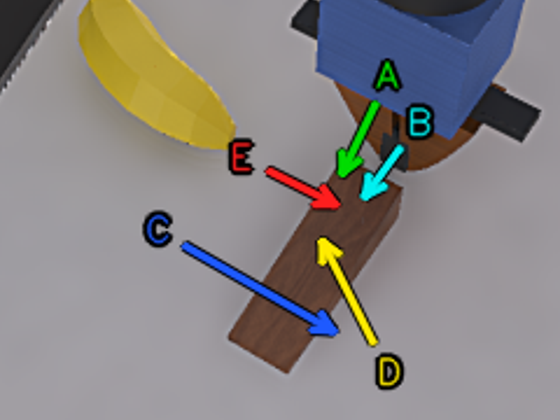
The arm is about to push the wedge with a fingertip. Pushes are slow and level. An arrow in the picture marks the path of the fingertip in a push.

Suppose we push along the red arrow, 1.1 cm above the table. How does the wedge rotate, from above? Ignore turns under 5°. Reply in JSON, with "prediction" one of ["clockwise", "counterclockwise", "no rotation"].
{"prediction": "clockwise"}
